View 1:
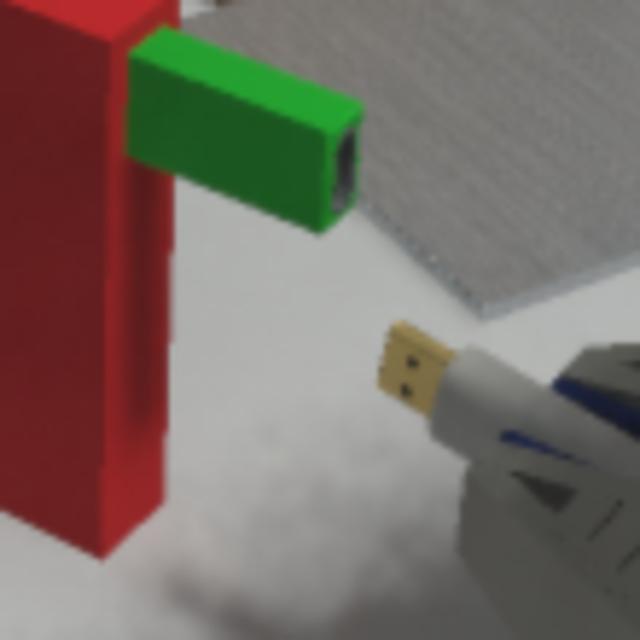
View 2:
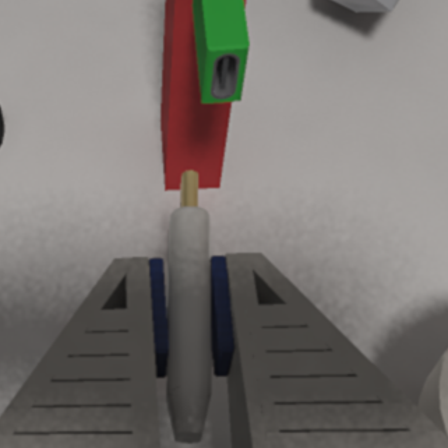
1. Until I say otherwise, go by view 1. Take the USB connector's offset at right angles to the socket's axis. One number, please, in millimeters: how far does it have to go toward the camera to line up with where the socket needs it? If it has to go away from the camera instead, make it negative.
+5.3 mm

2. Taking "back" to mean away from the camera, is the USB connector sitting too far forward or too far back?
too far back

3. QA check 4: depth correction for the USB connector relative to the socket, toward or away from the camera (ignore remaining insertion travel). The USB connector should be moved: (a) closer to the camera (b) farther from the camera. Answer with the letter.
a

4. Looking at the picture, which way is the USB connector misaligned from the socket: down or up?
Down

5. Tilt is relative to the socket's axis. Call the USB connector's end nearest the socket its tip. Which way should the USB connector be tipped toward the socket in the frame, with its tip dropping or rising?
dropping

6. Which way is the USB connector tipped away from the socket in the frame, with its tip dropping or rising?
rising

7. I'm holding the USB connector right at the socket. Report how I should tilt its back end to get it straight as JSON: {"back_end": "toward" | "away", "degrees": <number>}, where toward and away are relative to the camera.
{"back_end": "toward", "degrees": 2}

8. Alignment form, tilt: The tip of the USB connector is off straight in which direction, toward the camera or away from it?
The tip is off straight by 2° toward the camera.

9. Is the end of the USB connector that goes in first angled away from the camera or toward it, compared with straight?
toward
